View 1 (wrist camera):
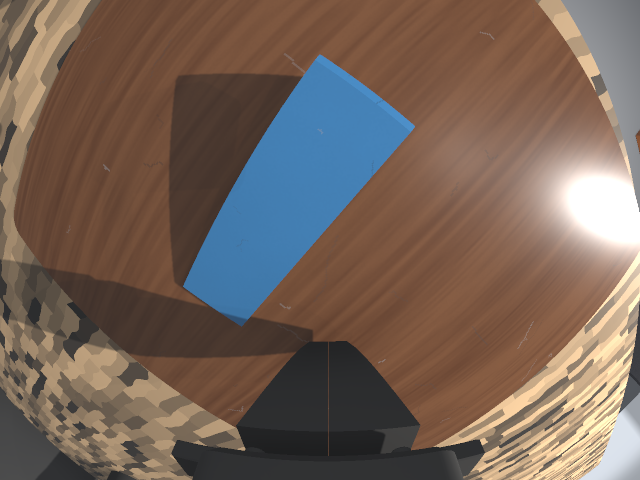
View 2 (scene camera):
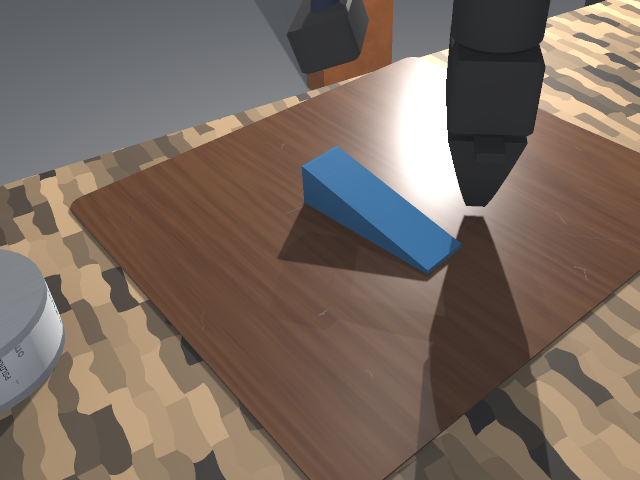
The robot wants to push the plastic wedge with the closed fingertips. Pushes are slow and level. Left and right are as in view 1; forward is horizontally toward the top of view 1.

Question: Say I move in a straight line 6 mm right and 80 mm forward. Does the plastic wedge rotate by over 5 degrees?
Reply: Yes
